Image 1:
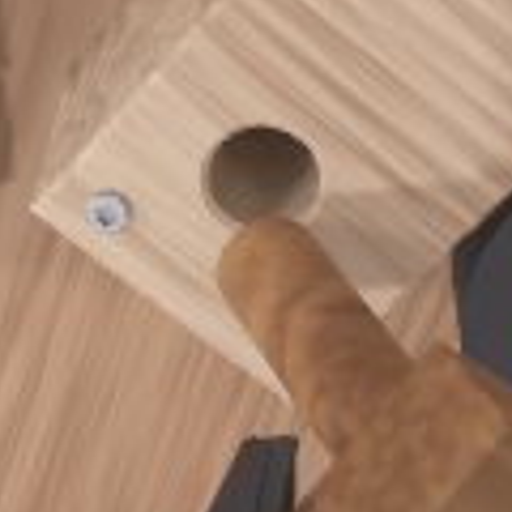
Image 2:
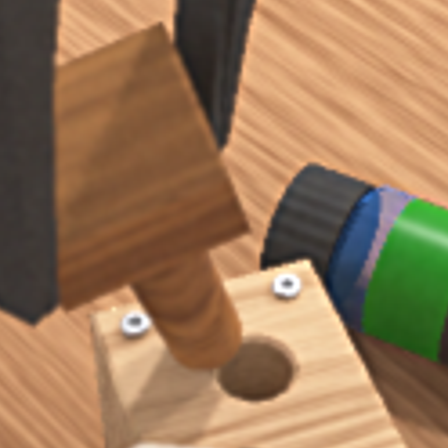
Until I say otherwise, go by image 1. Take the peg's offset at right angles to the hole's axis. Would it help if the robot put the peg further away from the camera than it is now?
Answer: No
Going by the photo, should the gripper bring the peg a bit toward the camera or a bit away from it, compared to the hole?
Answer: A bit toward the camera, 8 mm.
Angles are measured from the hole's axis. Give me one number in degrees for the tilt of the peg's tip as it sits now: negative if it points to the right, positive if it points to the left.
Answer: +21°
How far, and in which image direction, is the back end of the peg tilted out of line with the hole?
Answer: 21° to the right
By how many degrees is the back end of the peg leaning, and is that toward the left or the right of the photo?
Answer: 21°, toward the right.
